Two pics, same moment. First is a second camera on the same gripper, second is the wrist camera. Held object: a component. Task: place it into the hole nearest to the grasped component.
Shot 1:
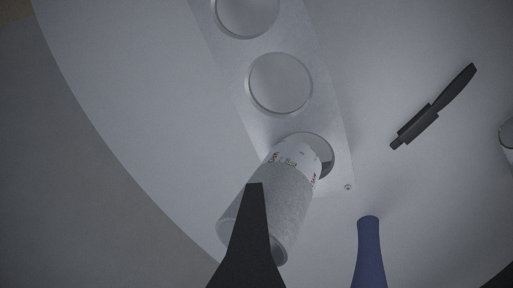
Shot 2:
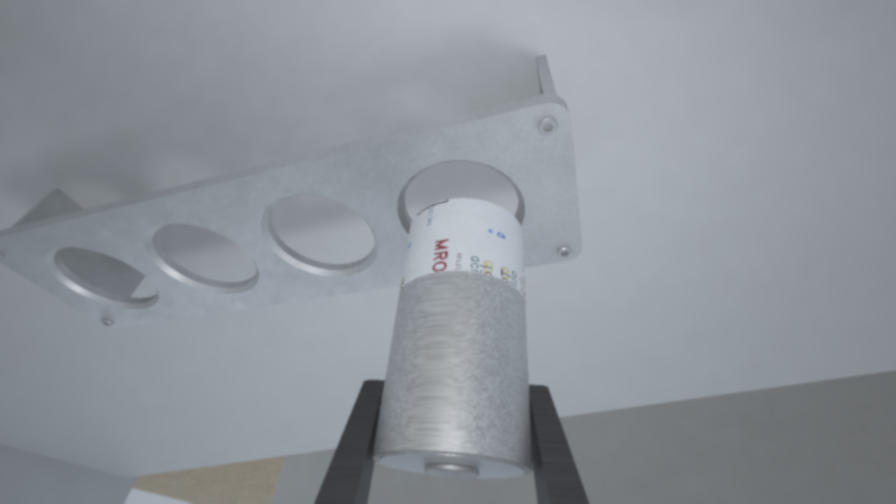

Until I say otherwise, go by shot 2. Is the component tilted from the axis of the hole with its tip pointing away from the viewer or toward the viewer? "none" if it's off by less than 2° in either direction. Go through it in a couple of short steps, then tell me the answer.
Tip at (465, 235)
50 mm back along its center line: (454, 412)
If it were straight, that would be at (460, 403)
The difference has a component of 11.3 px away from the viewer
At about 1.81 px/mm, that's 11.3 / 1.81 = 6.2 mm
Its rear end leans asin(6.2 / 50) = 7° that way, so its tip points toward the viewer
Answer: toward
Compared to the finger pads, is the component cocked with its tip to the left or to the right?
right
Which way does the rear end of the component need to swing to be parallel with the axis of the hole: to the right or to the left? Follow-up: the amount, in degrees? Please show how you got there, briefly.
Tip at (465, 235)
50 mm back along its center line: (454, 412)
If it were straight, that would be at (460, 403)
The difference has a component of 4.7 px to the left
At about 4.61 px/mm, that's 4.7 / 4.61 = 1.0 mm
Its rear end leans asin(1.0 / 50) = 1° that way, so its tip points to the right
Answer: 1° right
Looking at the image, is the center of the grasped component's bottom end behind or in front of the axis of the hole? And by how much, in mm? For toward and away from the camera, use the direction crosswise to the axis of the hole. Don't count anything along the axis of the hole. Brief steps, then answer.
Shot 2: tip at (465, 235), hole at (460, 213)
Shot 1: tip at (294, 163), hole at (304, 158)
Let g be the gap along the axis, d the offset away from shot 2's camera, and s the offset to the right in shot 2
s ≈ 1.7 mm
In shot 2 it looks 6.4 mm out along the axis: 0.67 g + 0.74 d - 0.01 s = 6.4
In shot 1 it looks -4.9 mm across the axis (right is positive): -0.99 d + 0.17 s = -4.9
Solving: g = 3.8 mm, d = 5.2 mm
Answer: 5.2 mm behind
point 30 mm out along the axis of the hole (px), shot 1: (296, 192)
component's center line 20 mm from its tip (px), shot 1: (283, 184)
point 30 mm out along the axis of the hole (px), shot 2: (456, 297)
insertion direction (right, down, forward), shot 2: [0.05, -0.73, 0.68]
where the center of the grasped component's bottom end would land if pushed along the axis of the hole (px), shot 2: (465, 227)
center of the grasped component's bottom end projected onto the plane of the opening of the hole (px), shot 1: (295, 160)
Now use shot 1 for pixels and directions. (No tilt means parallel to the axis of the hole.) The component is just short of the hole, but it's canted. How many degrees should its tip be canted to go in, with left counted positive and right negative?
+7°
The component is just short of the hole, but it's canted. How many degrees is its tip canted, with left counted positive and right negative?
-7°
